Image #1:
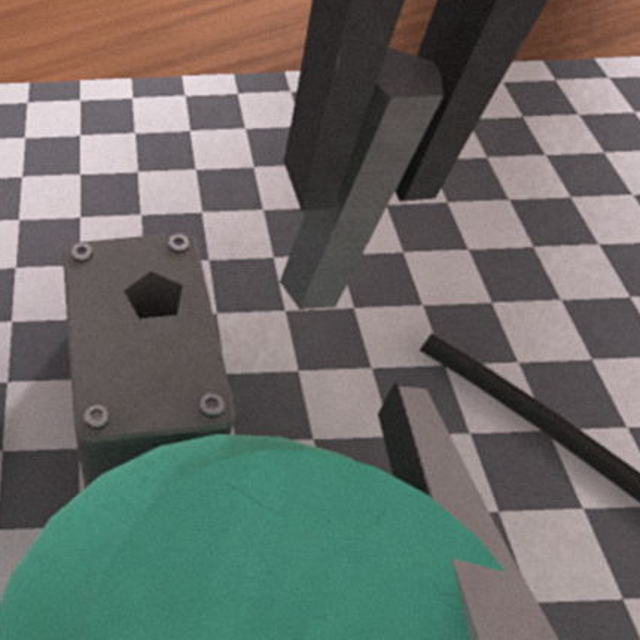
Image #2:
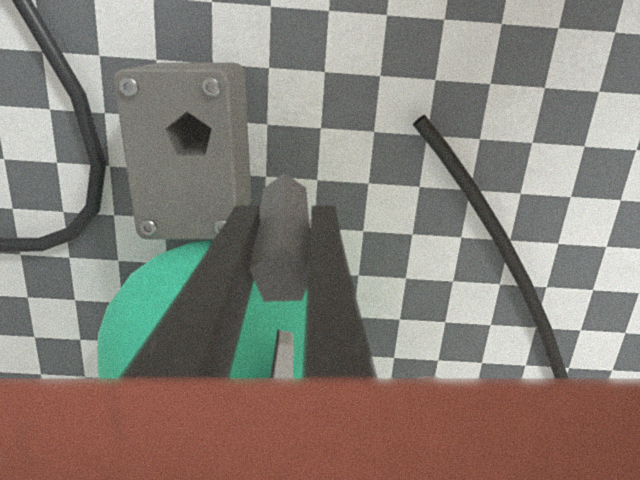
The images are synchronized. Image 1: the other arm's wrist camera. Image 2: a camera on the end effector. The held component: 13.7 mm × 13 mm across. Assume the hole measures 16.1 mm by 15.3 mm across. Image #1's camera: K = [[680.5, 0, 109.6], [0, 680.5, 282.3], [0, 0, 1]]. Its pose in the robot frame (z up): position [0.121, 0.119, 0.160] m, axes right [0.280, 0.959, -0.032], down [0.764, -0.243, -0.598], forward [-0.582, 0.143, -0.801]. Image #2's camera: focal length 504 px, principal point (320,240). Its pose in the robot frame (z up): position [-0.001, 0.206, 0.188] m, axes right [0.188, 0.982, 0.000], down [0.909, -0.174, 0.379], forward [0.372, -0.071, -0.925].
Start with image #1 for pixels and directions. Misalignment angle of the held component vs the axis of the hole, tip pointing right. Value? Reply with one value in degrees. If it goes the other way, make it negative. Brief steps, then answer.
Tip at (310,287)
50 mm back along its center line: (385,116)
If it were straight, that would be at (369,115)
The difference has a component of 16.0 px right
At about 6.08 px/mm, that's 16.0 / 6.08 = 2.6 mm
Its rear end leans asin(2.6 / 50) = 3° that way, so its tip points left
Final answer: -3

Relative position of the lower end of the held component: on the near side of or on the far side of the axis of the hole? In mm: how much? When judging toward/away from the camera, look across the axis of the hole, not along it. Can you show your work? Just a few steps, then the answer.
Image #1: tip at (310,287), hole at (154,295)
Image #2: tip at (285,194), hole at (189,136)
Let g be the gap along the axis, d the offset away from image #1's camera, and s the offset to the right in image #1
s ≈ 37.0 mm
In image #1 it looks 3.2 mm out along the axis: 0.58 g + 0.8 d - 0.14 s = 3.2
In image #2 it looks -11.8 mm out along the axis: 0.3 g - 0.78 d - 0.54 s = -11.8
Solving: g = 18.9 mm, d = -3.2 mm
Final answer: Near side, 3.2 mm

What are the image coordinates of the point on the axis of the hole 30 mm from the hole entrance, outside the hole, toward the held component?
(157,219)

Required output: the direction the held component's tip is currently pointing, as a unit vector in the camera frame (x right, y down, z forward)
[-0.02, 0.60, 0.80]

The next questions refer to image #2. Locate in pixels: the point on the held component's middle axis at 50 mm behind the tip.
(282,260)

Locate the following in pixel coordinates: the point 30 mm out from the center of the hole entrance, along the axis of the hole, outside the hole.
(164,155)

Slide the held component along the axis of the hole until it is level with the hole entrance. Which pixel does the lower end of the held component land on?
(288,179)

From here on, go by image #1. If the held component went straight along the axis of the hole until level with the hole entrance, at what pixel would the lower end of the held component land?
(295,331)

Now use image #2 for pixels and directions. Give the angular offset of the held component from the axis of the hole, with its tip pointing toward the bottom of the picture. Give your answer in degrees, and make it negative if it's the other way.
-1
